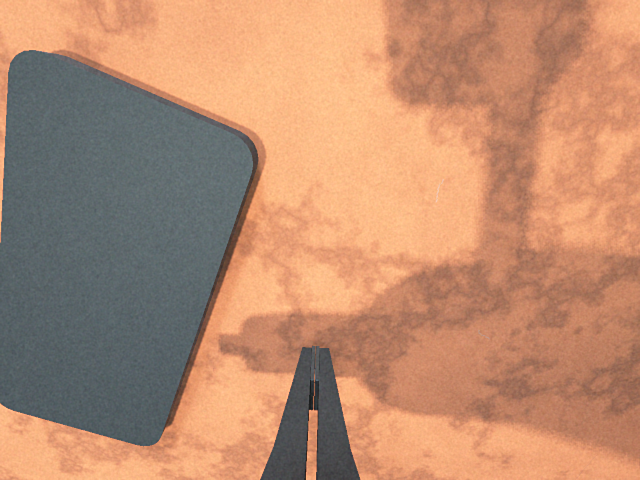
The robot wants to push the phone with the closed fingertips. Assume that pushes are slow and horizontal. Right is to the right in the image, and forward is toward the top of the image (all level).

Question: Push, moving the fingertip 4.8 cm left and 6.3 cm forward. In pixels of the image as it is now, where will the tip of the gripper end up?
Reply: (176, 219)

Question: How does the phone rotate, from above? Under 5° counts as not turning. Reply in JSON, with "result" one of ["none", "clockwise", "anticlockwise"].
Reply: {"result": "anticlockwise"}

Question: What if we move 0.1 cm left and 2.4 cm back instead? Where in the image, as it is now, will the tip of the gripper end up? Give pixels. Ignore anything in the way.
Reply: (313, 401)
